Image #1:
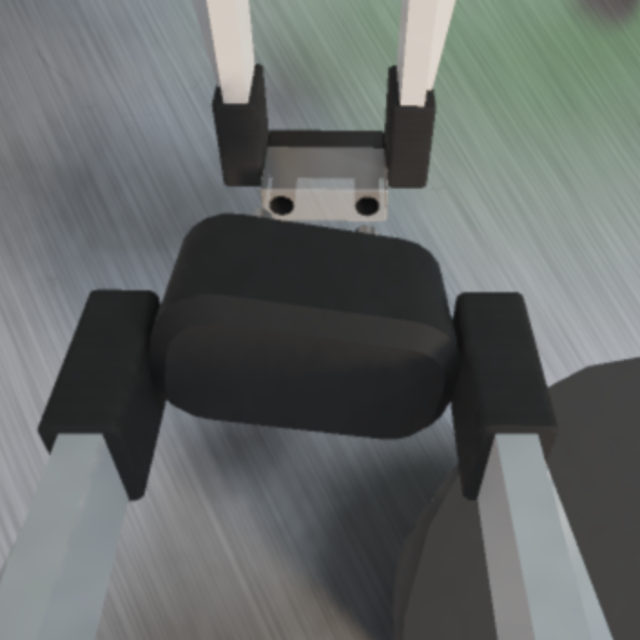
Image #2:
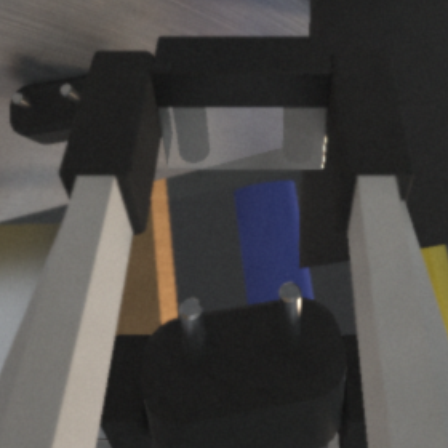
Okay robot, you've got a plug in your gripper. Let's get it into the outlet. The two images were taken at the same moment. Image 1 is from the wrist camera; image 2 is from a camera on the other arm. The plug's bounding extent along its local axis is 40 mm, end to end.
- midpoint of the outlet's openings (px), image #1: (324, 206)
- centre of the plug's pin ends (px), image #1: (314, 225)
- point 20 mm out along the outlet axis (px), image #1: (322, 268)
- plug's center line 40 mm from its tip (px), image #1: (305, 384)
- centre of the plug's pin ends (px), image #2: (241, 299)
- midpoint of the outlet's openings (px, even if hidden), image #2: (246, 150)
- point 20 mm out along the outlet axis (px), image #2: (248, 213)
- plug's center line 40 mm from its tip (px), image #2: (247, 413)
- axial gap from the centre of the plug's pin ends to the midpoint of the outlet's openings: 25 mm
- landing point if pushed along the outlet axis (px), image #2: (236, 225)
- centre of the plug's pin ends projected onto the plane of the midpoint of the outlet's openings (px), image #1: (318, 148)

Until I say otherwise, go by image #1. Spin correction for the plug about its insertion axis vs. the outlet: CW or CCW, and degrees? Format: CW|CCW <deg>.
CCW 10.2

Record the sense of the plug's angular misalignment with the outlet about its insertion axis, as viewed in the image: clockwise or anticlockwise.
clockwise

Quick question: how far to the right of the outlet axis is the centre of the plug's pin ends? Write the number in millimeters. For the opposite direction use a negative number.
-2

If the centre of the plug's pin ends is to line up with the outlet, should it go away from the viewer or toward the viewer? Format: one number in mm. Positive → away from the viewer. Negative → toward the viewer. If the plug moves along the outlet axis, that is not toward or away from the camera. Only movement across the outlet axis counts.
15

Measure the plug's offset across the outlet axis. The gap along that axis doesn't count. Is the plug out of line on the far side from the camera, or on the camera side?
On the camera side, 15 mm.

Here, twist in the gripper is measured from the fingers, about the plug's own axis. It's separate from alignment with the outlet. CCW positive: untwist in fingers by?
+10.1°

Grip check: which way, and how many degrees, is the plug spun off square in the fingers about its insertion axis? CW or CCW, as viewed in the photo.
CW 10.1°

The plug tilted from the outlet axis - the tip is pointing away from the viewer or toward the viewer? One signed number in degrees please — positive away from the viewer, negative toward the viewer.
9.0

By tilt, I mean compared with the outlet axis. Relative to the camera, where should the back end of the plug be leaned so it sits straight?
Away from the camera

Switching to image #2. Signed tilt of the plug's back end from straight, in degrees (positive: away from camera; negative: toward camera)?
-9.0°

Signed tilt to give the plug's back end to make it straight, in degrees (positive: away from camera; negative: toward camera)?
+9.0°
